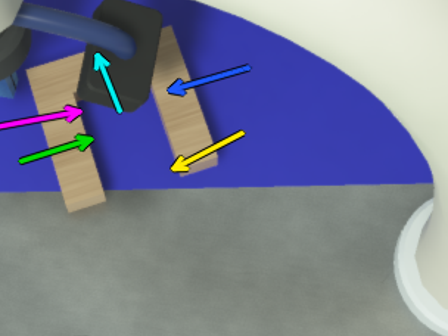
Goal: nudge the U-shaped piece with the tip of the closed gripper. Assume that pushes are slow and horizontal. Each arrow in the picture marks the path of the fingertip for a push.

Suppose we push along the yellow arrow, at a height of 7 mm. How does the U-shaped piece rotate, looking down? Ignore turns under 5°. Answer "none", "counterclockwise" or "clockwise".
clockwise
